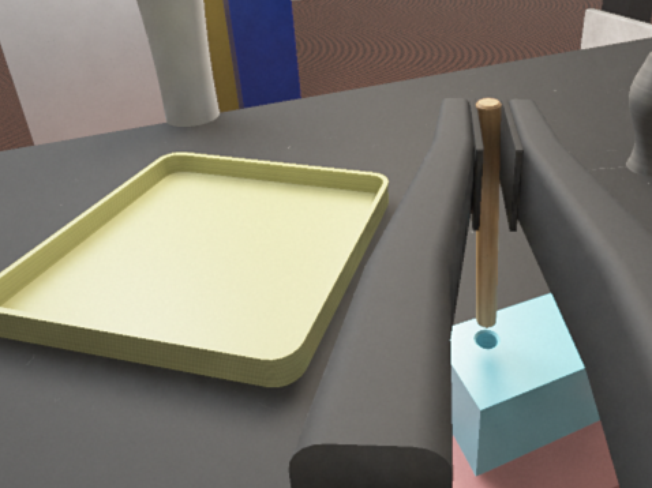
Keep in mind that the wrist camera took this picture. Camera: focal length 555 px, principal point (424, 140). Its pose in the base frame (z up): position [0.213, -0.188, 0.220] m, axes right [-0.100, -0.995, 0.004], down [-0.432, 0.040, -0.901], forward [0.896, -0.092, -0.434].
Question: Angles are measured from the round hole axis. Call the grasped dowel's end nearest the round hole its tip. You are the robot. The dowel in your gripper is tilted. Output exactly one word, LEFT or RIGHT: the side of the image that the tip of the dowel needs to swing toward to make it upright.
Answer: LEFT
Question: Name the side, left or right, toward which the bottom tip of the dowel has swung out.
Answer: right
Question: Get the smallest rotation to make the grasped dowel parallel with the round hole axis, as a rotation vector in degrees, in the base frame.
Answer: [3, 0, 0]
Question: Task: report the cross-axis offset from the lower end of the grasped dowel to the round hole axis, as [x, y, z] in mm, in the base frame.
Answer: [0.2, -0.6, 0.0]
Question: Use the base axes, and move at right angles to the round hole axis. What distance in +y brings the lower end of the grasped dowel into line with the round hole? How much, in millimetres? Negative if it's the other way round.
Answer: -0.6
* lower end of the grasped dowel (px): (486, 322)
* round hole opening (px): (486, 339)
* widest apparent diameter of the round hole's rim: 22 px
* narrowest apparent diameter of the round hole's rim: 16 px
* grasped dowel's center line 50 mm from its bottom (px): (487, 187)
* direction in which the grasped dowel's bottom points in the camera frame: [0.04, 0.90, 0.44]
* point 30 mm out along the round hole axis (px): (492, 265)
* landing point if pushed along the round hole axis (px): (485, 339)
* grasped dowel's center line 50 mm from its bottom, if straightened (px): (495, 186)
